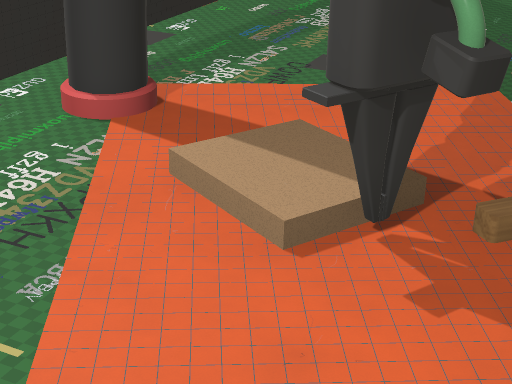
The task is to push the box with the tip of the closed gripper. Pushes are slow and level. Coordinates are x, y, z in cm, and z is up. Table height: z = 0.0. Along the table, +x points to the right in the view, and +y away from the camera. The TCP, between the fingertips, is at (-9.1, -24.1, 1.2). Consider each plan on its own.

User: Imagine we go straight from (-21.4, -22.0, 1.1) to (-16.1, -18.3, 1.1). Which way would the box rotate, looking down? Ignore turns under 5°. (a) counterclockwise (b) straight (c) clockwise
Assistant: b

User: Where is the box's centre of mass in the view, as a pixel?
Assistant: (292, 175)

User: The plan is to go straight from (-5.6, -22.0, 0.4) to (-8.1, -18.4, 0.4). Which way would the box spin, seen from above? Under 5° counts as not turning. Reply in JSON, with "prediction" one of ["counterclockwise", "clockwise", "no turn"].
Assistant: {"prediction": "counterclockwise"}

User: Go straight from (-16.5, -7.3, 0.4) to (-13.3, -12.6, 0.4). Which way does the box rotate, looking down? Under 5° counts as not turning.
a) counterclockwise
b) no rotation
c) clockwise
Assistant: c

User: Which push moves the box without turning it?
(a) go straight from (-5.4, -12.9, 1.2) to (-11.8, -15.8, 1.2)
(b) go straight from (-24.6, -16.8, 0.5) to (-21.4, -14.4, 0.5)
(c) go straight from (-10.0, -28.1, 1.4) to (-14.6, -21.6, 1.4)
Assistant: (a)

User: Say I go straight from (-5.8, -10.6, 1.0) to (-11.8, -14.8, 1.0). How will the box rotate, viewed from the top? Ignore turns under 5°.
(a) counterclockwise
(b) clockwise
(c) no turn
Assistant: c

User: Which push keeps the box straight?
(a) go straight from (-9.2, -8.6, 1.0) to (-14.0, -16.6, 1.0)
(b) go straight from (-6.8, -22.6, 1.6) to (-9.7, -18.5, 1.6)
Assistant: (a)

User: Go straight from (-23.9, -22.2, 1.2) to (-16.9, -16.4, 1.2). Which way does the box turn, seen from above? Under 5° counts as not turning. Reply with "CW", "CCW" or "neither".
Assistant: CW

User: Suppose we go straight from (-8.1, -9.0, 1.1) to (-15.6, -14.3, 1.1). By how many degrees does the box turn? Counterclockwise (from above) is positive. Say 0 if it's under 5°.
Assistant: 22

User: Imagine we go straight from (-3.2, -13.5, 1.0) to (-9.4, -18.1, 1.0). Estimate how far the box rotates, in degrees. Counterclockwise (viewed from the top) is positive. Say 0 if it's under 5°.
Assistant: -14
